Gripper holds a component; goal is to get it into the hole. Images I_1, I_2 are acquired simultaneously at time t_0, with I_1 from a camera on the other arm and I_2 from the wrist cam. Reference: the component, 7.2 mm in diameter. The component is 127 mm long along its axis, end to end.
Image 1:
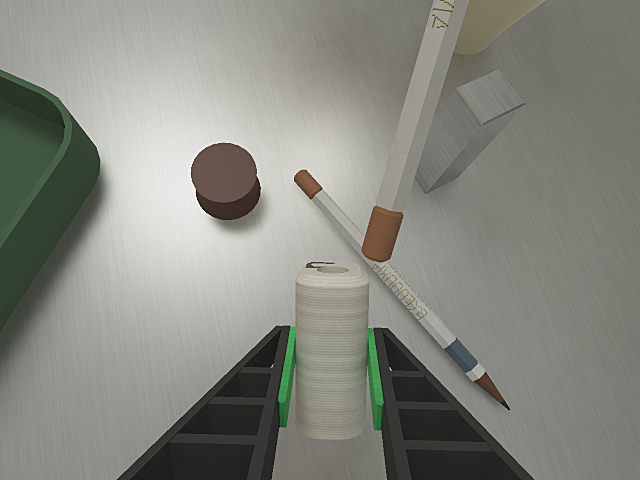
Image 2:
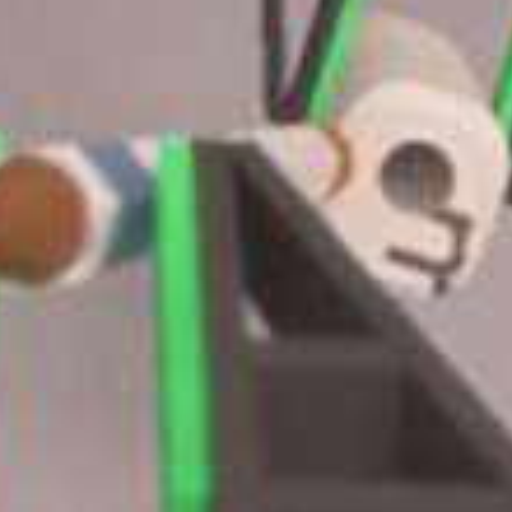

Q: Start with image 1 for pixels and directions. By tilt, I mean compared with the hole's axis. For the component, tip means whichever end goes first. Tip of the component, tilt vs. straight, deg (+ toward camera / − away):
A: -8°
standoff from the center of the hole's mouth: 3 mm

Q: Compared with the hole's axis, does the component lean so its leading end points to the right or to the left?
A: left

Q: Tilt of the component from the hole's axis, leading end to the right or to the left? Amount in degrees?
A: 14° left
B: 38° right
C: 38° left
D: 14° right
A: A

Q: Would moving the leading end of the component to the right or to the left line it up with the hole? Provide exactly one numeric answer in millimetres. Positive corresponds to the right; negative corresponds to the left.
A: -10
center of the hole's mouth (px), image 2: [417, 178]
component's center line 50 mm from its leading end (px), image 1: [440, 35]
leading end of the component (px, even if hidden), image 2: [318, 161]
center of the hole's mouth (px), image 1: [332, 269]

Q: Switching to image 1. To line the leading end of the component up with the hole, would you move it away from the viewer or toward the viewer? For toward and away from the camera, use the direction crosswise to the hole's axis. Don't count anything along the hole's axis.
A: toward

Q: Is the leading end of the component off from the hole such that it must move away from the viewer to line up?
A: no
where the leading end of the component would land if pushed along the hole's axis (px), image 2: [317, 153]
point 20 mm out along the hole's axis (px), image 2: [437, 237]
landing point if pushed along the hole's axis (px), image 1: [374, 269]
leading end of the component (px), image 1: [374, 257]
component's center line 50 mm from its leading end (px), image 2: [234, 178]
